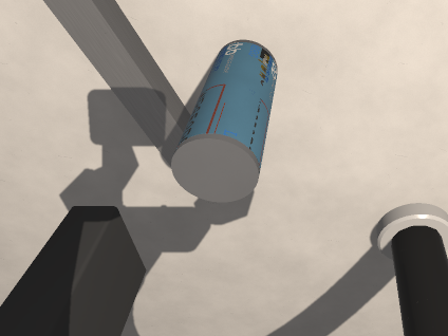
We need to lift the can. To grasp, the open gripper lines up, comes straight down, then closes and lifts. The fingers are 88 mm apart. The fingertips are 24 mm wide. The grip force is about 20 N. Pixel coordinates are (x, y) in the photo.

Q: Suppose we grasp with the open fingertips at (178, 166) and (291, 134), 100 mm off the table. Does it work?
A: Yes.
